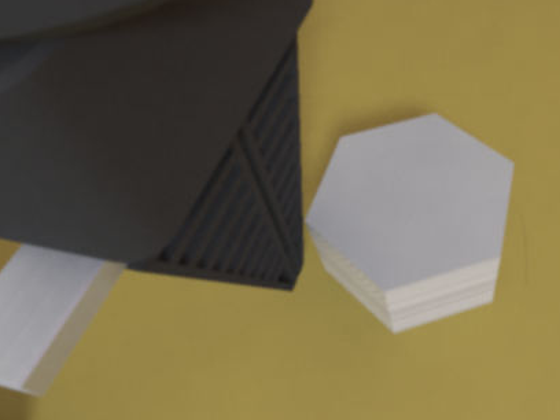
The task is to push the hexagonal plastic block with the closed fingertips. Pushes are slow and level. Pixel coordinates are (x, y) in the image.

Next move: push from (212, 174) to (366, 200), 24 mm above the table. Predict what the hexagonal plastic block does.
It slides along with almost no turn.
